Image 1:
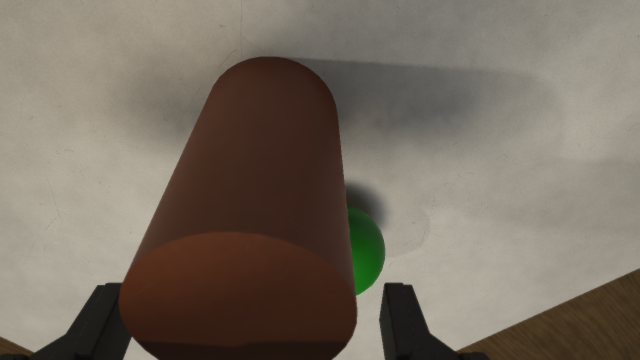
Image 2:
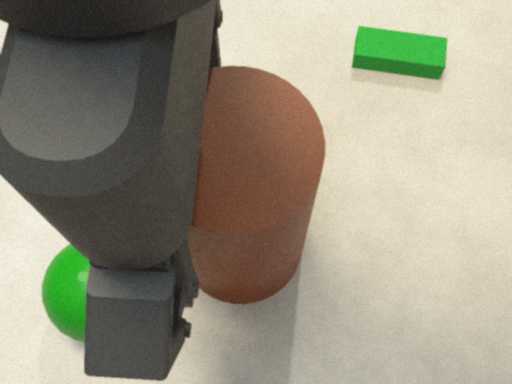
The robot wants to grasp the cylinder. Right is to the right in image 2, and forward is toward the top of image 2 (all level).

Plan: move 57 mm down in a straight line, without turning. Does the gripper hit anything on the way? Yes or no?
Yes
